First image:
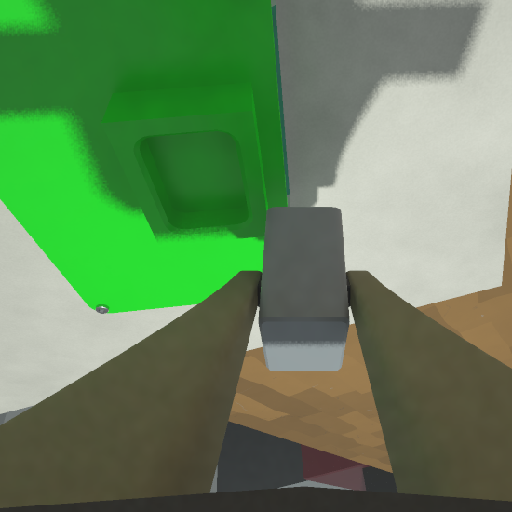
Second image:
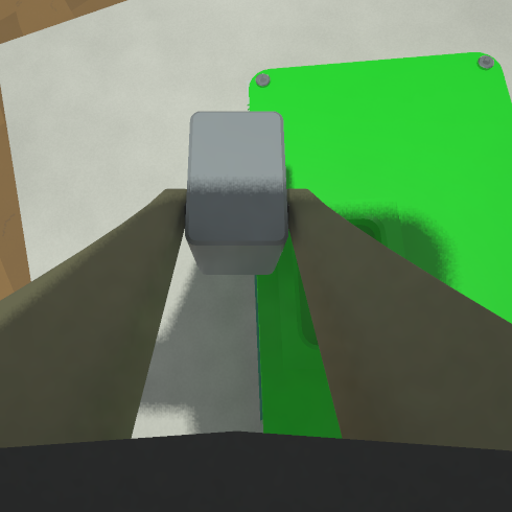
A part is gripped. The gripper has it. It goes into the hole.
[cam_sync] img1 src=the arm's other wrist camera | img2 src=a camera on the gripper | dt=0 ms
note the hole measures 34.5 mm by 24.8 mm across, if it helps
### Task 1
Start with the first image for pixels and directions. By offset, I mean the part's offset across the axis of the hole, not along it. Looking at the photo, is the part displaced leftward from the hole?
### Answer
No

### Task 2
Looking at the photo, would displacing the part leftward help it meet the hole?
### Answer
Yes

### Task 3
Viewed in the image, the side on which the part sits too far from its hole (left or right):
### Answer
Right

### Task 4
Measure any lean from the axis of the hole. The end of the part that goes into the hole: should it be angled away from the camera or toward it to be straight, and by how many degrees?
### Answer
Away from the camera, 2°

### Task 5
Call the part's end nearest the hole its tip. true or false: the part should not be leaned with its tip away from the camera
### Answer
false

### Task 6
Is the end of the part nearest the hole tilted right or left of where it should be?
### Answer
right

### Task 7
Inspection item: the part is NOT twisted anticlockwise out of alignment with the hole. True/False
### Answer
True

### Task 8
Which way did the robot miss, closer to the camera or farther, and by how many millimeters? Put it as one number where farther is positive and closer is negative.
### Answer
+13 mm

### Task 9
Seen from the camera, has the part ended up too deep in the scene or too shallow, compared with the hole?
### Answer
Too deep

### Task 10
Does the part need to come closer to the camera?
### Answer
Yes.
